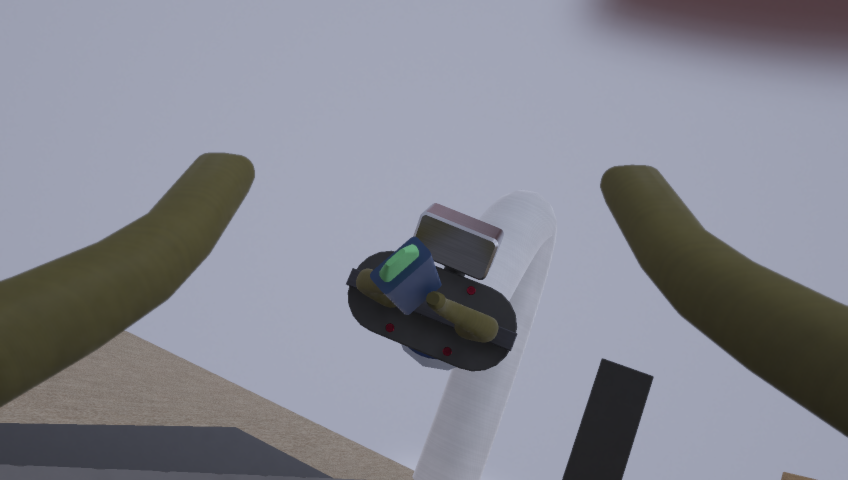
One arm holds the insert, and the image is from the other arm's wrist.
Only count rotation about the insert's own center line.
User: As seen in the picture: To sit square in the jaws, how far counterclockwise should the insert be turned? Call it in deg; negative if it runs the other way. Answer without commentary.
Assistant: 26
